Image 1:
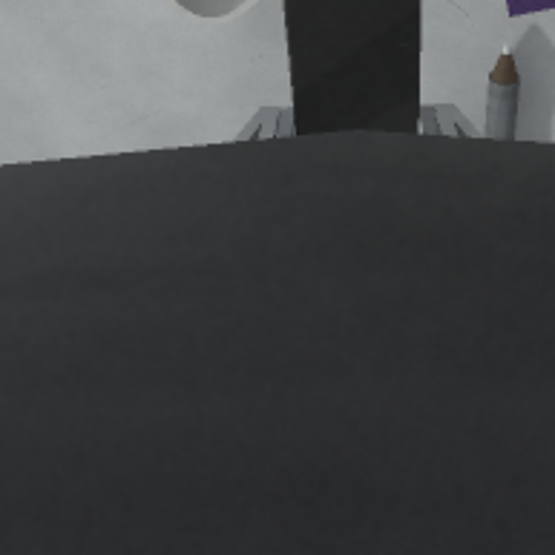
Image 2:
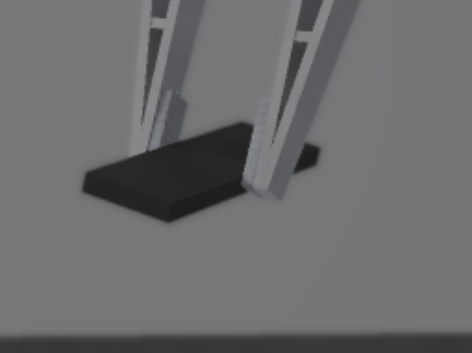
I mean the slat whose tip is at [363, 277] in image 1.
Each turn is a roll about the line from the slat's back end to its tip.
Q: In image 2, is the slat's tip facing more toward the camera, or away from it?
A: toward
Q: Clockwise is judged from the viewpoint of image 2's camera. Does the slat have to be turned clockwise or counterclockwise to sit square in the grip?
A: counterclockwise
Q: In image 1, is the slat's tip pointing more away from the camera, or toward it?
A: away
